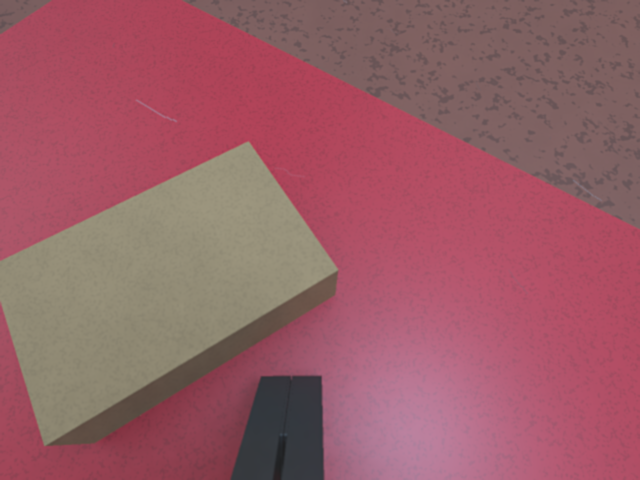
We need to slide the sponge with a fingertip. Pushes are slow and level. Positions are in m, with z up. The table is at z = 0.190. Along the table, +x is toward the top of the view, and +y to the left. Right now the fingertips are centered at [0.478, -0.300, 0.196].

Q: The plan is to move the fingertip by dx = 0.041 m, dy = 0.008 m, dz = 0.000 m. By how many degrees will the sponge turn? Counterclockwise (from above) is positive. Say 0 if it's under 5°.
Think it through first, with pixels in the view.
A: The push goes from [291, 394] to [275, 287].
In the view, it goes mostly up.
The center of mass is at [176, 281]. Projected to the push's height, it's at [183, 288].
The push's line passes right of the center of mass.
Pushing up, right of the center of mass, turns it counterclockwise.
Answer: 21

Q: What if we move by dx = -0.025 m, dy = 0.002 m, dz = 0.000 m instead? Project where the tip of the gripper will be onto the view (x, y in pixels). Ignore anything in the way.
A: [284, 474]
